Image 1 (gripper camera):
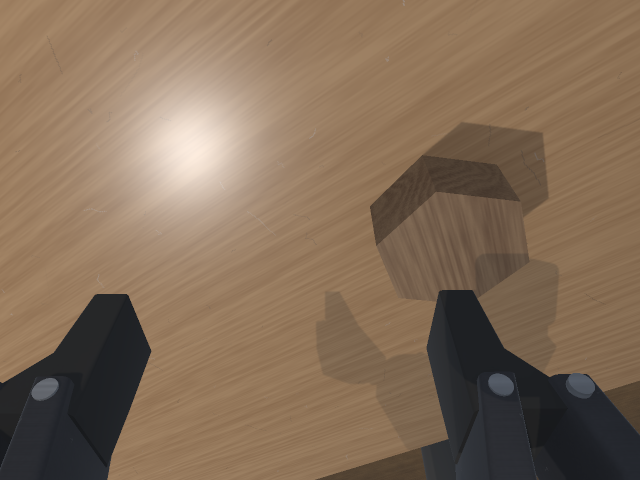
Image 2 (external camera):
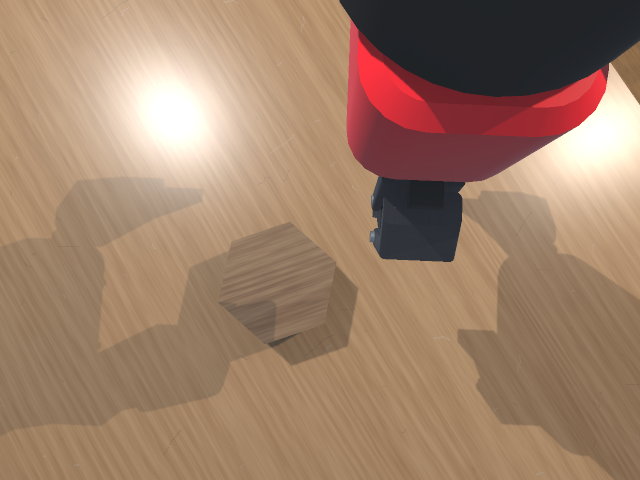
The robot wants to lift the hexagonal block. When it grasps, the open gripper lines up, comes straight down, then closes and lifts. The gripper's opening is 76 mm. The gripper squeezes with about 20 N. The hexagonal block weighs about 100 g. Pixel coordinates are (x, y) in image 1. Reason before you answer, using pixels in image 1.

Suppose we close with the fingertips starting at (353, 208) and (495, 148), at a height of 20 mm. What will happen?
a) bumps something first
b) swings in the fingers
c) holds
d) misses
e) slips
Way in: clear.
The fingers overlap it by 17 mm from their tips.
They meet a corner or a slope.
That's too steep for friction to hold.
Answer: e
